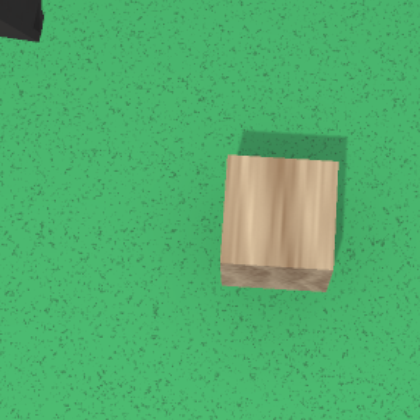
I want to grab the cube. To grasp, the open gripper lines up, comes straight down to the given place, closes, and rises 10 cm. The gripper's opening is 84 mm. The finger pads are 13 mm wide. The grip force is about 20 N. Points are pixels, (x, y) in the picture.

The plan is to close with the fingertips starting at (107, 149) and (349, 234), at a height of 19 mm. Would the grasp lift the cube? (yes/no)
yes
